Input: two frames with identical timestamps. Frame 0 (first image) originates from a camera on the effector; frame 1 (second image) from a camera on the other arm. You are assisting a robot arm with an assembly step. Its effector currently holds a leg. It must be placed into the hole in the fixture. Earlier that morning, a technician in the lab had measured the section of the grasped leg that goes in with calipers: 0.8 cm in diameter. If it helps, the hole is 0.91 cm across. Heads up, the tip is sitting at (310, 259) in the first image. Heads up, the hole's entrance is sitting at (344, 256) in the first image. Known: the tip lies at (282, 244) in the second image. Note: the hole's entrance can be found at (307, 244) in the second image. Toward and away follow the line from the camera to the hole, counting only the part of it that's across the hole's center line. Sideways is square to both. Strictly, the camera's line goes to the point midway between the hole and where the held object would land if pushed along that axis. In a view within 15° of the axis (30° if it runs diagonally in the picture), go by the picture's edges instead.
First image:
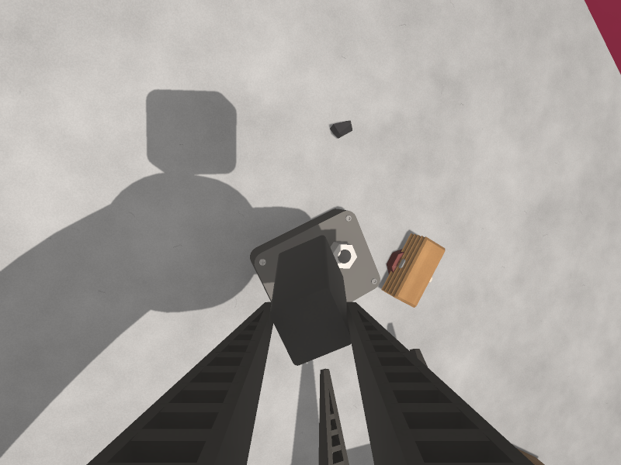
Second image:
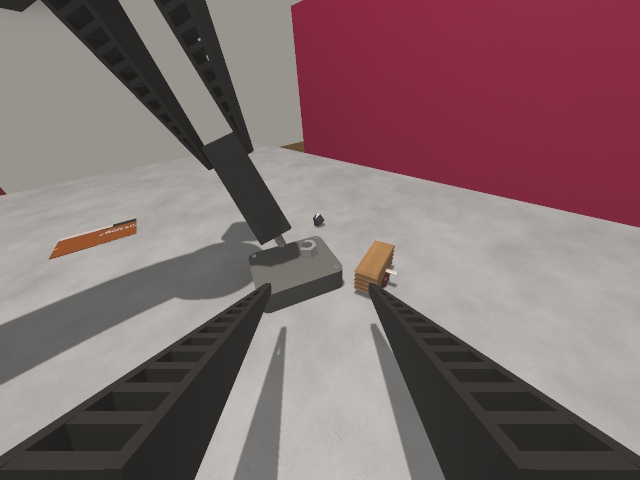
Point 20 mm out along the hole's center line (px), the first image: (357, 263)
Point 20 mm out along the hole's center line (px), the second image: (305, 225)
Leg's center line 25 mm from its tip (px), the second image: (269, 222)
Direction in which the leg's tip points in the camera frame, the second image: [0.35, 0.75, 0.56]
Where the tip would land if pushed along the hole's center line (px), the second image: (282, 245)
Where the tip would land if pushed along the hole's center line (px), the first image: (310, 258)

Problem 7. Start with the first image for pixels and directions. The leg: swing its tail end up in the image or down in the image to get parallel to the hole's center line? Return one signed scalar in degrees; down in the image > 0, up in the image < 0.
-11

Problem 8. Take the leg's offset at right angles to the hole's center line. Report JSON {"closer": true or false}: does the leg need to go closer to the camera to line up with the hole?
{"closer": false}

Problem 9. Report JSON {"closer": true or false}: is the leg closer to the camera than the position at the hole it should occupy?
{"closer": true}

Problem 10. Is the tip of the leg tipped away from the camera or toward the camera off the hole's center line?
Away
